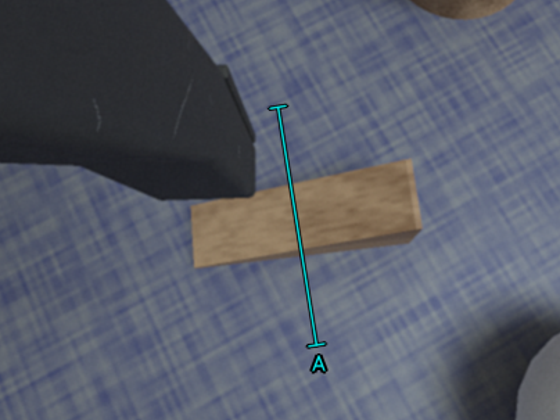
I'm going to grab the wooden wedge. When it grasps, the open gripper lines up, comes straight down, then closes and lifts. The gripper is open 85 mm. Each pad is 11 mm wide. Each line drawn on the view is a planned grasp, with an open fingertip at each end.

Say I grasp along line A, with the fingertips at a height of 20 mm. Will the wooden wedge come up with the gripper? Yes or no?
No
